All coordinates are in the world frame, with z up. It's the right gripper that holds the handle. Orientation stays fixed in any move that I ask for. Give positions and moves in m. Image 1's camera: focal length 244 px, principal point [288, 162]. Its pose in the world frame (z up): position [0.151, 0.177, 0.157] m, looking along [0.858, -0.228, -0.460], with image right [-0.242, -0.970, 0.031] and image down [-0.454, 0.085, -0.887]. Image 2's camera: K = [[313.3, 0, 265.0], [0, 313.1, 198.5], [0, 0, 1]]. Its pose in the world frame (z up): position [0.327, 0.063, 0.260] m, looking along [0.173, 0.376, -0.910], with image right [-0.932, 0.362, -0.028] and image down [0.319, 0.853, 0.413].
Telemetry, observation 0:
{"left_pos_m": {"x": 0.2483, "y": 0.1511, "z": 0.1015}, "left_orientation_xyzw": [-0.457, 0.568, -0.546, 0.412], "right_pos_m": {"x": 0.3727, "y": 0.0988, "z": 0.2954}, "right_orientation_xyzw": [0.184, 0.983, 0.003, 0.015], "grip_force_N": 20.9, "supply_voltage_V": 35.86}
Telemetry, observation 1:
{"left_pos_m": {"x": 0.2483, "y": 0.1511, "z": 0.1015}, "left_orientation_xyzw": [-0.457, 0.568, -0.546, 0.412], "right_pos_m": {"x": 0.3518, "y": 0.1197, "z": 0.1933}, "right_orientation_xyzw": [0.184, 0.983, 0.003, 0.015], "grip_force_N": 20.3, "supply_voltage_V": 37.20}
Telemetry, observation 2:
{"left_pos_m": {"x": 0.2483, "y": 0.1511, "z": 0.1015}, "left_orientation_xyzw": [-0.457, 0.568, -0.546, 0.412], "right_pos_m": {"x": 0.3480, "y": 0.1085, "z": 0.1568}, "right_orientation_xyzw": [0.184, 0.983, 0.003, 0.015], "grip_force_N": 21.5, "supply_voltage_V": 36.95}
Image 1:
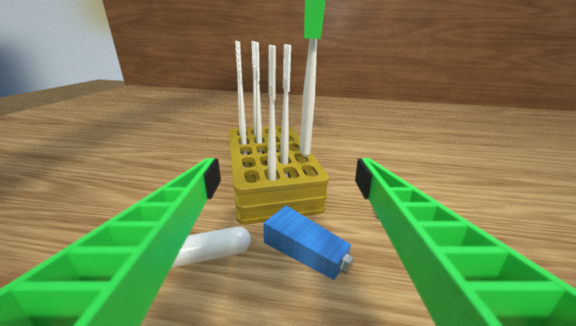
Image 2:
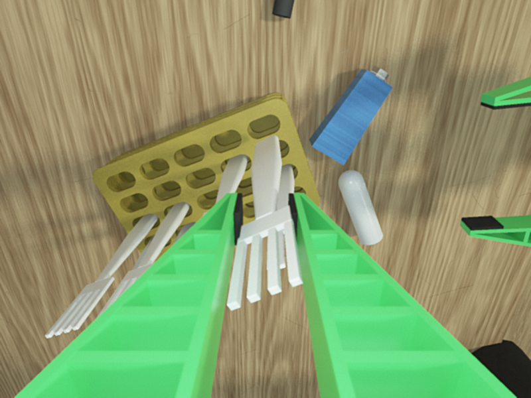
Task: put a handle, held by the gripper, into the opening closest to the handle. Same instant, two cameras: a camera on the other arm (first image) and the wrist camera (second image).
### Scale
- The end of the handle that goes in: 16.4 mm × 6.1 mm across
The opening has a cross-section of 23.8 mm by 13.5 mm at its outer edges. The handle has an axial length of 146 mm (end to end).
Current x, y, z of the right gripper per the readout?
{"x": 0.3480, "y": 0.1085, "z": 0.1568}
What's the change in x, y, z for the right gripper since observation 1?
{"x": -0.0038, "y": -0.0112, "z": -0.0365}
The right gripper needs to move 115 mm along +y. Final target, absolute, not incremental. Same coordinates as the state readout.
{"x": 0.3480, "y": 0.2235, "z": 0.1568}
